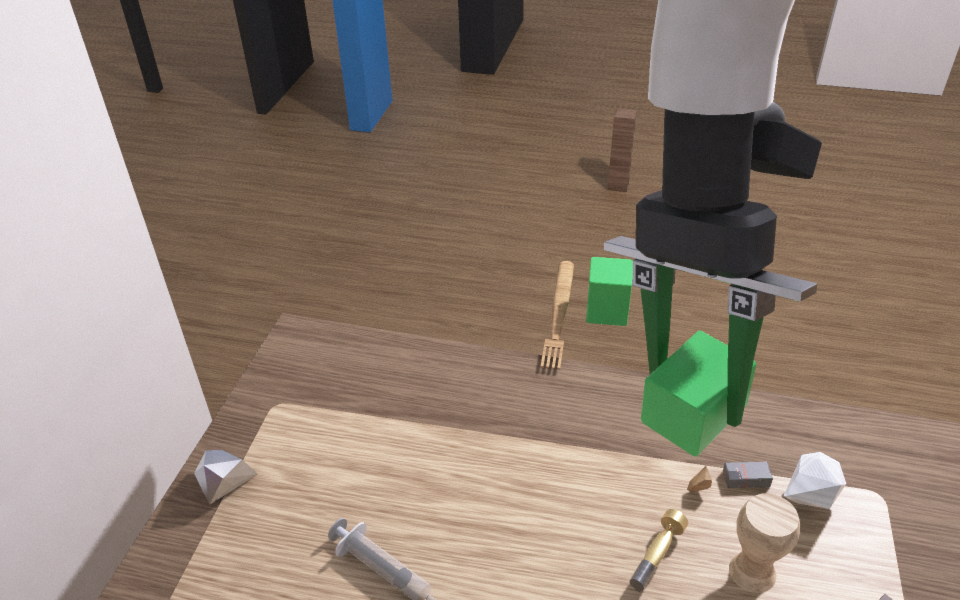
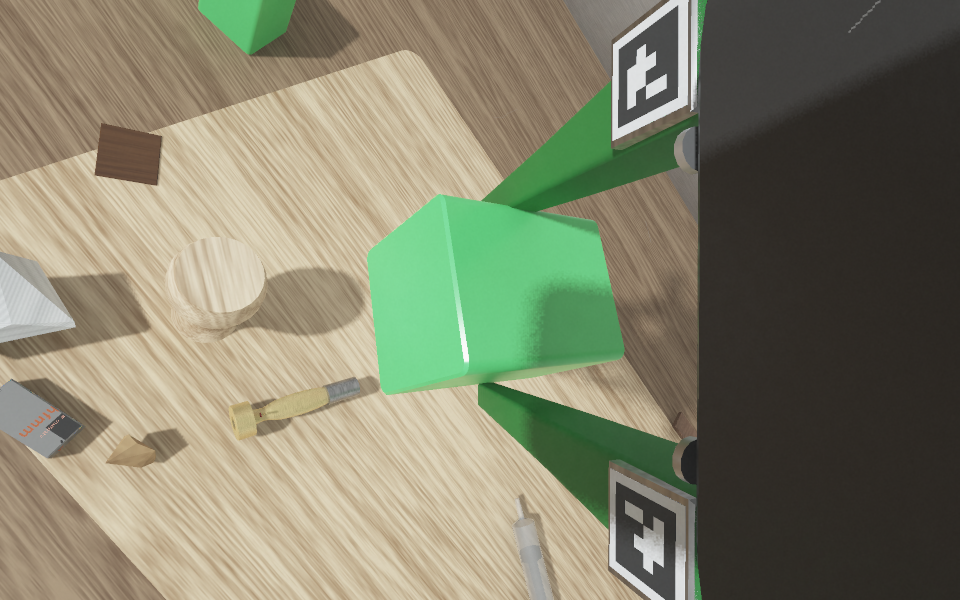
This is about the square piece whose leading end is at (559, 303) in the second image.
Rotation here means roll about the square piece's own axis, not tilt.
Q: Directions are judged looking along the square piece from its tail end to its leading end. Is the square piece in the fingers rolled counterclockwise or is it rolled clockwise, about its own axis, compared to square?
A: counterclockwise
